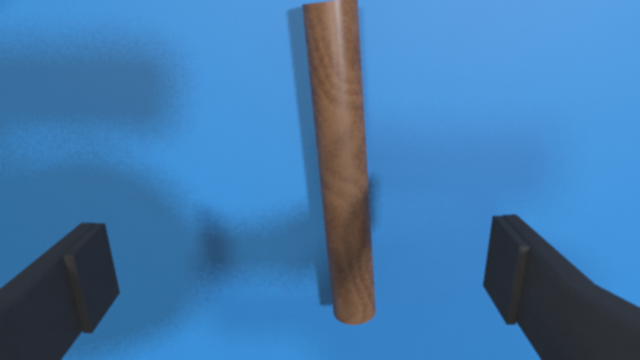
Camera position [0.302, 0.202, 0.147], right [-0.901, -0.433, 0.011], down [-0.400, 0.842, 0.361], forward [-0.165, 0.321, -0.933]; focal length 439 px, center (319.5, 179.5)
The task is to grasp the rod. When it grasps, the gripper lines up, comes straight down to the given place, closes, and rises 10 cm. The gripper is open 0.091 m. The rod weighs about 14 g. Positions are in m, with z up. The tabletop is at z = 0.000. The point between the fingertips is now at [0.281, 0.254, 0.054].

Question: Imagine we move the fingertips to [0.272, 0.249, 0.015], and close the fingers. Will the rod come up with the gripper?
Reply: No.
